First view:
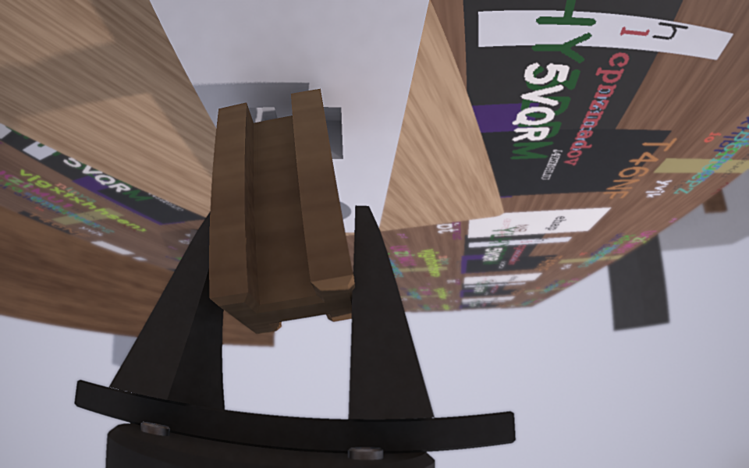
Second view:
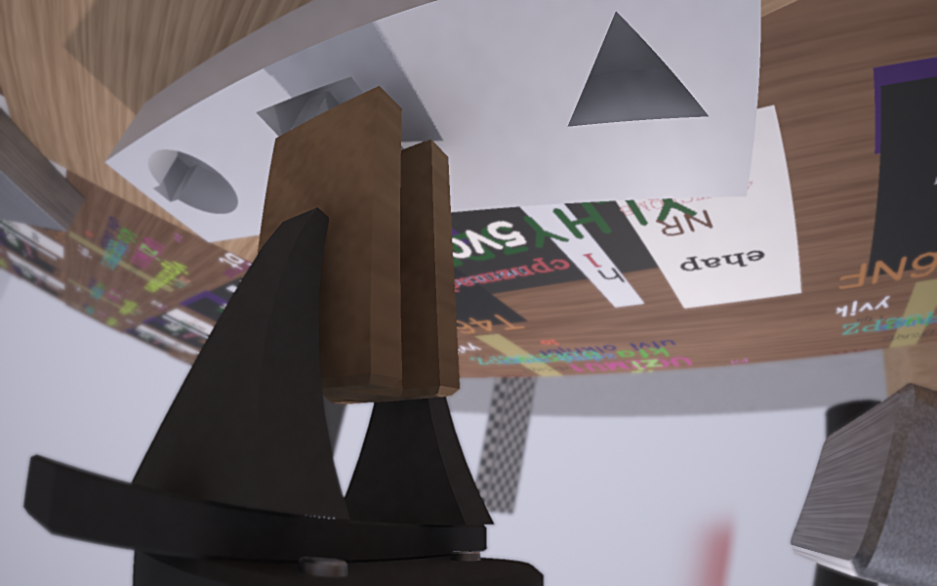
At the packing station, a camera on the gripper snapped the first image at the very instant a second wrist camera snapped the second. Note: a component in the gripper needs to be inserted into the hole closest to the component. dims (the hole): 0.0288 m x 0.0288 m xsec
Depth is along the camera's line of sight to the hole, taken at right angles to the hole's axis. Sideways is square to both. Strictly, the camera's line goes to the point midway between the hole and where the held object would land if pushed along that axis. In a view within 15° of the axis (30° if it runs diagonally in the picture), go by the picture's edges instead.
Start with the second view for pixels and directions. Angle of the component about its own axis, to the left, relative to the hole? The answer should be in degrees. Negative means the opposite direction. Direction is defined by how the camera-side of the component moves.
2.0
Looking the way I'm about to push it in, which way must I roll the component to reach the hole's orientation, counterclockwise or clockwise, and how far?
Clockwise, 2.0°.
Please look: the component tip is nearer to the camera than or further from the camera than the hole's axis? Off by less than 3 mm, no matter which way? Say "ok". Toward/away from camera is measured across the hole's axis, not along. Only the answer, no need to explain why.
nearer
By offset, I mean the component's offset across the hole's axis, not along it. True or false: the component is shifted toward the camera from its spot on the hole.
True
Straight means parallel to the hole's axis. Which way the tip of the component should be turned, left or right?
It should be turned to the right.
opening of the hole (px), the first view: (294, 135)
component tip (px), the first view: (278, 130)
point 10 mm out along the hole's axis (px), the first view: (291, 164)
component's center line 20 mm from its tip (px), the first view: (282, 190)
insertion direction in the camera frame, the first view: [0.01, -0.95, 0.30]
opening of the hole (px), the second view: (336, 139)
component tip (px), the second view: (363, 141)
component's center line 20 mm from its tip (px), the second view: (358, 229)
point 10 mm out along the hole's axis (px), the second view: (320, 172)
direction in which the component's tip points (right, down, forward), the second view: [-0.06, -0.95, 0.31]
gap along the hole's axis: 5.8 mm
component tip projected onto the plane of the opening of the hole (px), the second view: (372, 122)
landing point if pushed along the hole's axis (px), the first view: (281, 112)
